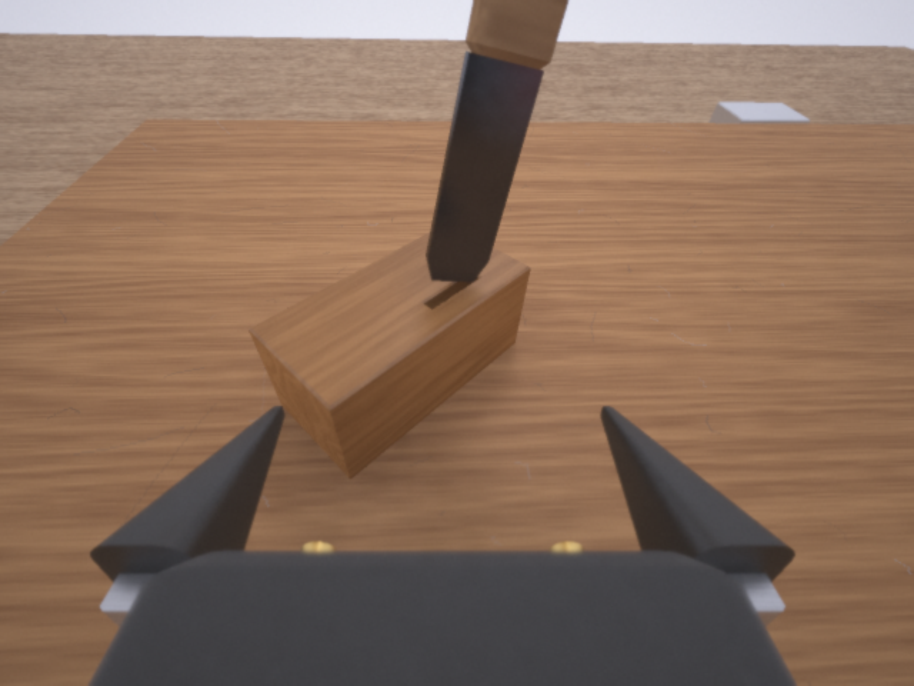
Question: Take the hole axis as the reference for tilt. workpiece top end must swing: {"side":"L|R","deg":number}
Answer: {"side":"L","deg":10.1}

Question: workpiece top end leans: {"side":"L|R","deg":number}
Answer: {"side":"R","deg":10.1}

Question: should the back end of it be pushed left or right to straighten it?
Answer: left

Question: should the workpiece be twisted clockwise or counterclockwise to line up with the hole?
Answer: counterclockwise

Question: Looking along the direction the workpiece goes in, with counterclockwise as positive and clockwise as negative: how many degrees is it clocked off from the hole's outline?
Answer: -28.1°

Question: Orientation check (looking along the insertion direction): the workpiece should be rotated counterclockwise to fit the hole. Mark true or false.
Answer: True

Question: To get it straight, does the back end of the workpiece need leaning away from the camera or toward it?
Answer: Toward the camera

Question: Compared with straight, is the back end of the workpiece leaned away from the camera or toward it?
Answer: Away from the camera

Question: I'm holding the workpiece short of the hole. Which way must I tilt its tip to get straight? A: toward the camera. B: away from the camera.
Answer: B
